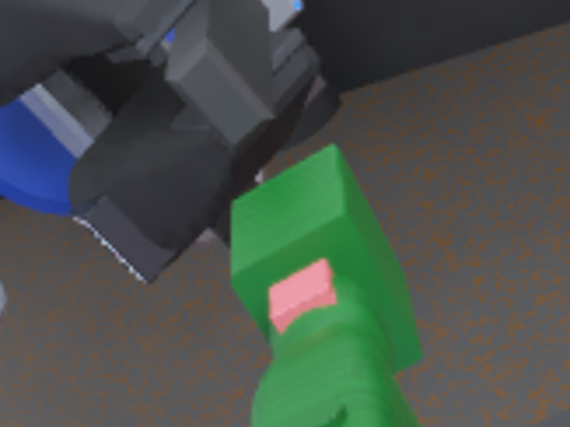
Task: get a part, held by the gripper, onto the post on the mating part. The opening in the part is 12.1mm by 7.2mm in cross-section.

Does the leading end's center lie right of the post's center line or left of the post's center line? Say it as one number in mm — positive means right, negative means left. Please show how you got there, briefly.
Leading end at (320, 241), post at (220, 101)
Gap along the axis ≈ 3.7 mm
Pushed straight on, it lands at (318, 229)
Its miss has a component of 92.9 px right
Scale that way ≈ 8.72 px/mm
Offset = 92.9 / 8.72 = 10.7 mm
Answer: 10.7

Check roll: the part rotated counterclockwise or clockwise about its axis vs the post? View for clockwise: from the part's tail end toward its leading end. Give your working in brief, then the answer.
Across its leading end, its midline runs from (268, 269) to (372, 212)
Matched to the post, that would run from (275, 278) to (366, 202)
So it's rolled about 12° clockwise
Answer: Clockwise

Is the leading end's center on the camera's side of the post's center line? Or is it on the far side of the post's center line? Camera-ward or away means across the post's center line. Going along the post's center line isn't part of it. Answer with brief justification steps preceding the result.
Leading end at (320, 241), post at (220, 101)
Gap along the axis ≈ 3.7 mm
Pushed straight on, it lands at (318, 229)
Its miss has a component of 132.2 px away from the camera
Scale that way ≈ 8.89 px/mm
Offset = 132.2 / 8.89 = 14.9 mm
Answer: Far side

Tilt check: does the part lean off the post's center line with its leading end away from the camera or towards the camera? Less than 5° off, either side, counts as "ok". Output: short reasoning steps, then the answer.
If it were straight, the part would be seen about 22° from end-on
It's seen about 25° from end-on
Its tail end leans 25 - 22 = 3° away from the camera, so its leading end points towards the camera
Answer: ok
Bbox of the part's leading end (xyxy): [228, 140, 407, 331]
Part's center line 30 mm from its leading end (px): (335, 375)
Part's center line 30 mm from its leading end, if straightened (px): (334, 364)
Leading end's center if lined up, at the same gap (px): (219, 111)
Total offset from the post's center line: 18.3 mm
